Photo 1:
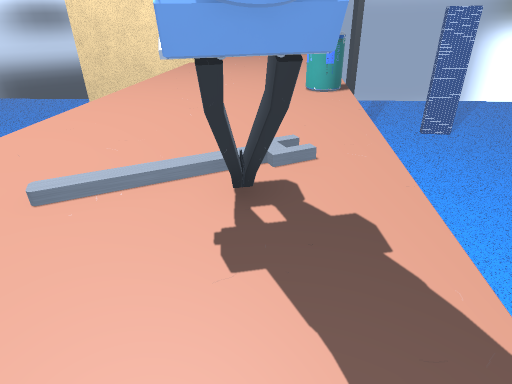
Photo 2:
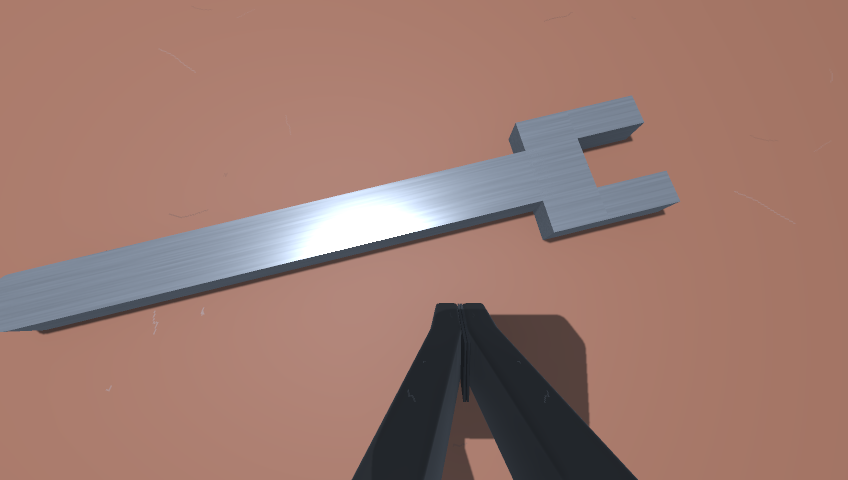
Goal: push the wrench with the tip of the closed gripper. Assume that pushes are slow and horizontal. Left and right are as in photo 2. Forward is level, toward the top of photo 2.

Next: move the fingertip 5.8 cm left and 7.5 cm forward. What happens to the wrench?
It slides, and turns counterclockwise by about 10° (seen from above).
